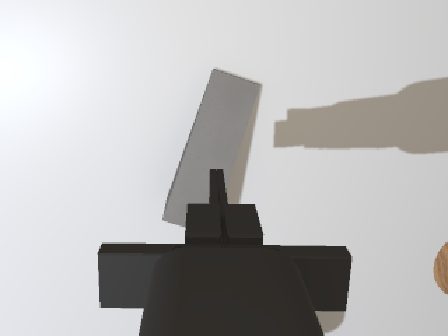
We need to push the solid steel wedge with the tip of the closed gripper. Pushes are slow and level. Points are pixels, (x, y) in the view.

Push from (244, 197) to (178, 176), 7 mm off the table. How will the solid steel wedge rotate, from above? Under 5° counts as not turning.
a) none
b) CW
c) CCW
b
